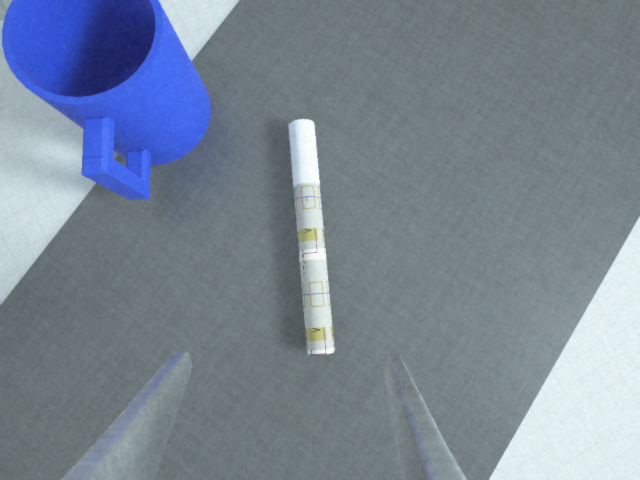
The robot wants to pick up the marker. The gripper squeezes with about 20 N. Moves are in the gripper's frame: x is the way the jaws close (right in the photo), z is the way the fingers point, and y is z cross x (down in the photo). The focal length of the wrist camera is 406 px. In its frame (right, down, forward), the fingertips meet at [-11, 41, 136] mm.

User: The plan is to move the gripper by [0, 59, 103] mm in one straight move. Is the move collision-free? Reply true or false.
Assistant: false
